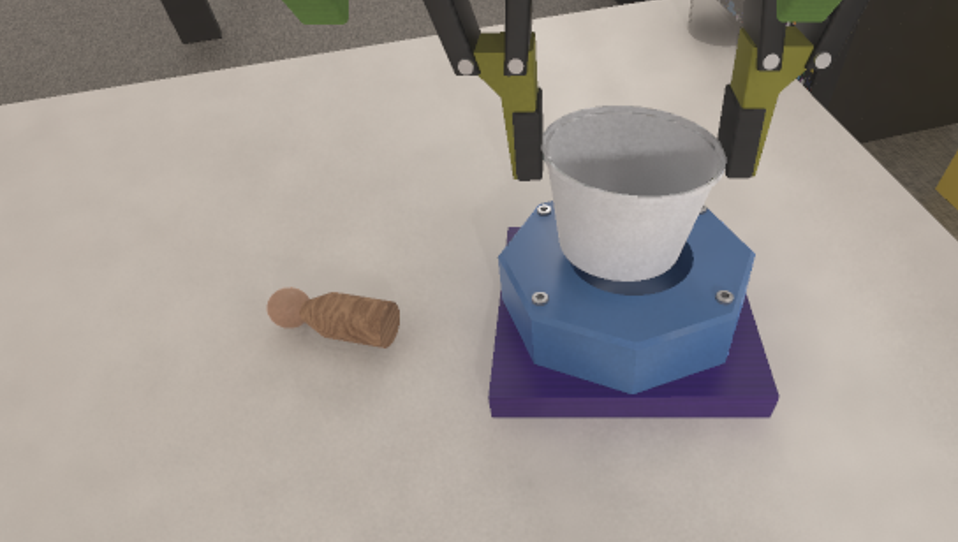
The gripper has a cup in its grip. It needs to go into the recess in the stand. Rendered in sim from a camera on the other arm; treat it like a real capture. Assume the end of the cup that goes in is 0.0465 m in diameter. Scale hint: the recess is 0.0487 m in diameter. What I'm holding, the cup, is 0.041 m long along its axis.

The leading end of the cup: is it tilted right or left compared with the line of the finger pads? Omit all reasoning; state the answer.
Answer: left
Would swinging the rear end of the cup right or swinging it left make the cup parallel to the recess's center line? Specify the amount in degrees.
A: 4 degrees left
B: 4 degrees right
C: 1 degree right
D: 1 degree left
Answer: A
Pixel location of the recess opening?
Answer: (630, 253)
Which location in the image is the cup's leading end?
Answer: (619, 241)
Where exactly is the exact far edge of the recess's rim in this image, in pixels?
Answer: (632, 218)
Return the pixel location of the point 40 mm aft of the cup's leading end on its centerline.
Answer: (632, 148)
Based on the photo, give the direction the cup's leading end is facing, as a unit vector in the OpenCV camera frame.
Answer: [-0.04, 0.73, 0.68]
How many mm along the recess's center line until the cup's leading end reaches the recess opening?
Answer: 5.6 mm
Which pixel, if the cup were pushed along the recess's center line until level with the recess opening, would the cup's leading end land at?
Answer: (618, 253)
